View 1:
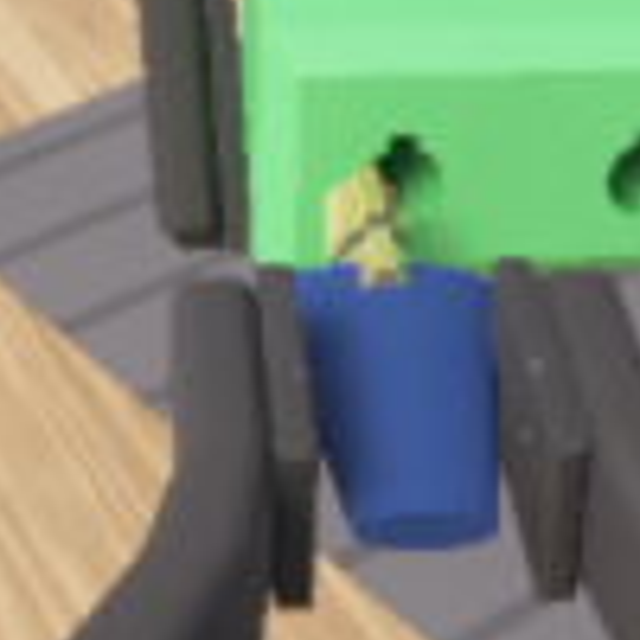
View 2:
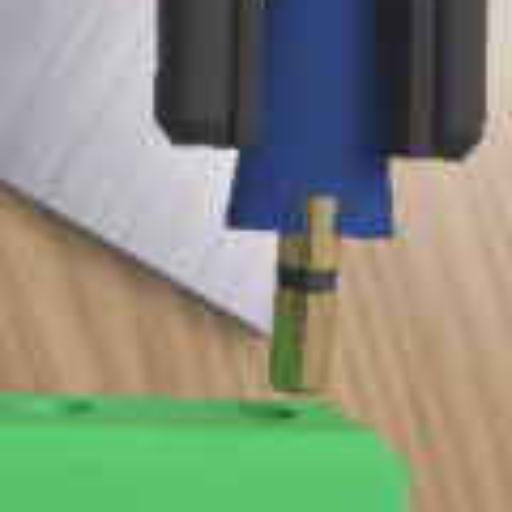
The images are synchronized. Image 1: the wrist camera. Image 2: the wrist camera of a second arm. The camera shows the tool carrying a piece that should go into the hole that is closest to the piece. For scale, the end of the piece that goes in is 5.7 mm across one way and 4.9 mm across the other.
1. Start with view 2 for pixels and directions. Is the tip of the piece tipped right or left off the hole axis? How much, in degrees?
1 deg left
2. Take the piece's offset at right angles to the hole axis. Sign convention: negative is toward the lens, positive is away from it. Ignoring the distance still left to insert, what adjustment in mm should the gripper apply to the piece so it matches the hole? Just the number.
-1.2
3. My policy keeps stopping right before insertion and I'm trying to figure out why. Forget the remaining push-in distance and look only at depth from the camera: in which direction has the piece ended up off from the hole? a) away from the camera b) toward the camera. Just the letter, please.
a
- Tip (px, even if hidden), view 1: (362, 206)
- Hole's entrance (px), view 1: (402, 185)
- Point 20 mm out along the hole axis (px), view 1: (441, 342)
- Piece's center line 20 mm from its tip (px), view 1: (392, 357)
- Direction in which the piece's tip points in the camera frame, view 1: [-0.02, -0.34, 0.94]
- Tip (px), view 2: (297, 389)
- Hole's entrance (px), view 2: (263, 412)
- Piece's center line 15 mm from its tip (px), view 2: (311, 199)
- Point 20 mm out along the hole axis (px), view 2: (276, 156)
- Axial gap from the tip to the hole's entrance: 1.8 mm
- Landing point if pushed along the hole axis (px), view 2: (295, 412)
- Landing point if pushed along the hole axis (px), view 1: (359, 193)
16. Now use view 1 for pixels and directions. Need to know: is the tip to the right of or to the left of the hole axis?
Left
